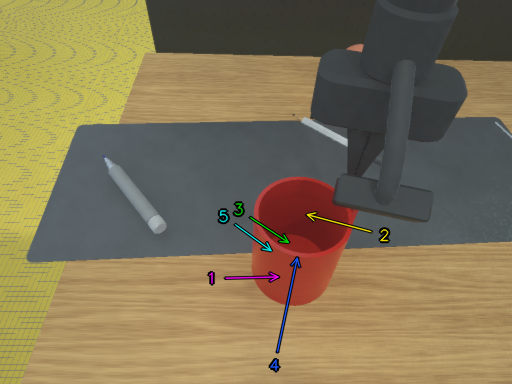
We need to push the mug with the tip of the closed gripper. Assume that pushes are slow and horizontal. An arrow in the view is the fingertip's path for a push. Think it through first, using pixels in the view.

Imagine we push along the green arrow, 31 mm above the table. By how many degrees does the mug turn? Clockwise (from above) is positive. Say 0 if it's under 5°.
Center of mass: (300, 244)
Path: (250, 217) to (288, 242)
Looking along the push, its line passes 1 mm right of the center of mass.
That leaves almost no lever to turn it.
Answer: 0
